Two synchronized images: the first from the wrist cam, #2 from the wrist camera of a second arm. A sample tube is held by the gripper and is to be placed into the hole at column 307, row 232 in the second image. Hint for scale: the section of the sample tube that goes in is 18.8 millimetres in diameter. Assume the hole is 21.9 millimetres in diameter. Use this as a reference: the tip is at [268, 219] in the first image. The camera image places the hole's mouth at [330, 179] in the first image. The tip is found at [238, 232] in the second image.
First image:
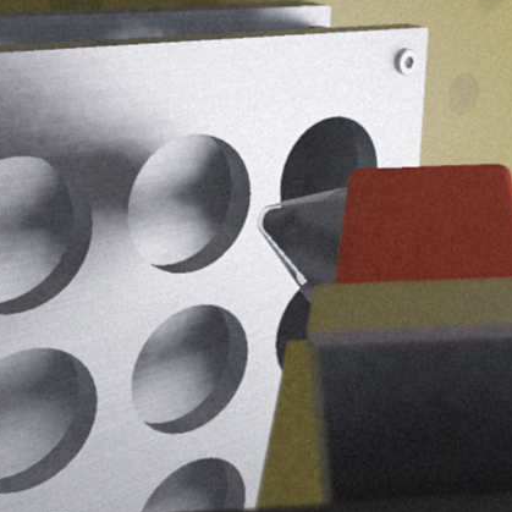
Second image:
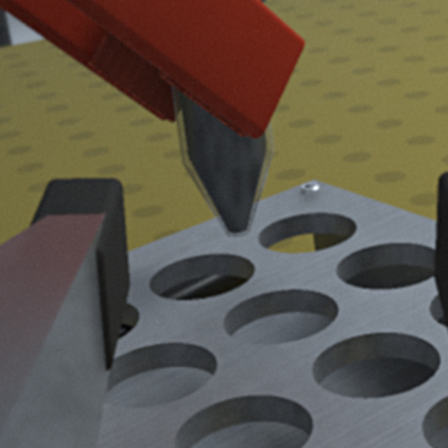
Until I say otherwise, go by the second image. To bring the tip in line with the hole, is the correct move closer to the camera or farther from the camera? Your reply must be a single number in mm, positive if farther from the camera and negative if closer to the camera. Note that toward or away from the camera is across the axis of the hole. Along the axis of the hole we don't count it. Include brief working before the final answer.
The second image: tip at [238, 232], hole at [307, 232]
The first image: tip at [268, 219], hole at [330, 179]
Let g be the gap along the axis, d the offset away from the second image's camera, and s the offset to the right in the second image
s ≈ -14.5 mm
In the second image it looks 1.7 mm out along the axis: 0.92 g + 0.39 d + 0.01 s = 1.7
In the first image it looks 9.0 mm across the axis (down is positive): -0.98 d + 0.18 s = 9.0
Solving: g = 7.0 mm, d = -11.8 mm
Answer: +11.8

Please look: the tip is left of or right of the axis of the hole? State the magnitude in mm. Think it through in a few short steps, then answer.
Tip at [238, 232], hole at [307, 232]
Gap along the axis ≈ 7.0 mm
Pushed straight in, it lands at [242, 263]
Its miss has a component of 68.3 px left
Scale that way ≈ 4.7 px/mm
Offset = 68.3 / 4.7 = 14.5 mm
Answer: left, 14.5 mm
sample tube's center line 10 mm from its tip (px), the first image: [312, 236]
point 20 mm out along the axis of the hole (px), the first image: [414, 209]
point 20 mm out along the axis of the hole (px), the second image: [295, 146]
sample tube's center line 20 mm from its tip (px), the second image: [226, 140]
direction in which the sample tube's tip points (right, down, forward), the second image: [0.10, 0.95, 0.30]
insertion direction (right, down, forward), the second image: [0.12, 0.94, 0.32]
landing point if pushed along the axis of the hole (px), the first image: [240, 207]
